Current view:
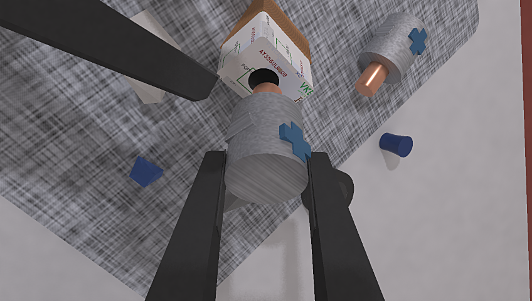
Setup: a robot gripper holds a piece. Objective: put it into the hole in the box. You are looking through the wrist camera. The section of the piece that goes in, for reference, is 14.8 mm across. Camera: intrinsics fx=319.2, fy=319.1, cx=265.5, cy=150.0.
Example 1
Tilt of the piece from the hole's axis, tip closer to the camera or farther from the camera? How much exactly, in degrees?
0°

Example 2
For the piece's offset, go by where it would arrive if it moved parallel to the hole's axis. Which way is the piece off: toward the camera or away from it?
Away from the camera, 1.7 mm.

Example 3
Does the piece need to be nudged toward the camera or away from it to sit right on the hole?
Toward it
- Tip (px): (267, 94)
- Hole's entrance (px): (263, 81)
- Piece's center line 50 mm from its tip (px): (266, 174)
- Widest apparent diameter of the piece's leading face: 28 px
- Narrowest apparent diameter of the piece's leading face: 23 px
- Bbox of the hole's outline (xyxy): [248, 68, 279, 94]
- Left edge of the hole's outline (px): (248, 81)
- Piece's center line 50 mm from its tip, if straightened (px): (266, 174)
